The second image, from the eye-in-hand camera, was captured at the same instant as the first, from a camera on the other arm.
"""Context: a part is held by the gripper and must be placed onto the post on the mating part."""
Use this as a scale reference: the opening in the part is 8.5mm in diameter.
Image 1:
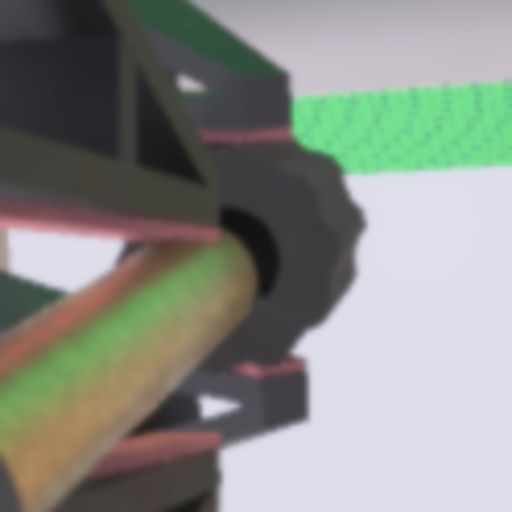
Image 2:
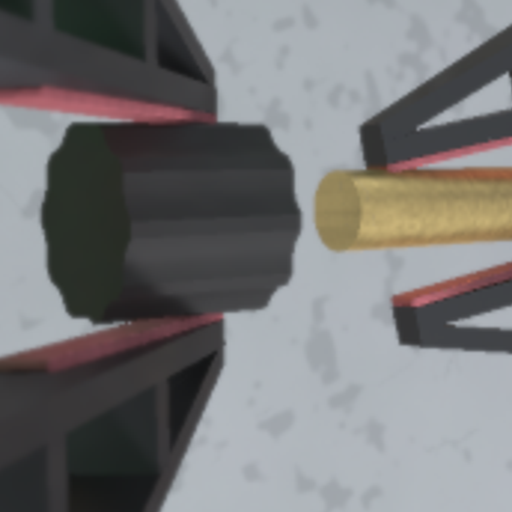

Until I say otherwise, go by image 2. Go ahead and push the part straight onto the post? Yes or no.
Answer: Yes. It's lined up and straight, so slide it straight on.
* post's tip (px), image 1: (199, 281)
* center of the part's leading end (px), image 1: (226, 260)
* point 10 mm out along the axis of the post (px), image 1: (225, 261)
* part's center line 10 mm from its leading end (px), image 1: (249, 242)
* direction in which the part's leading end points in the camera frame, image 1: [-0.09, 0.13, -0.99]
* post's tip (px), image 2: (336, 211)
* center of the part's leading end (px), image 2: (248, 215)
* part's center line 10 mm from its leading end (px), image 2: (155, 219)
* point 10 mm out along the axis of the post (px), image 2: (252, 215)
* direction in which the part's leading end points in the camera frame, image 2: [0.81, -0.01, 0.59]
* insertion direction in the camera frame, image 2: [0.81, -0.01, 0.59]
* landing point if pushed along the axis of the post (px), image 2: (336, 211)
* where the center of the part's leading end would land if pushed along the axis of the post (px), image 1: (199, 281)
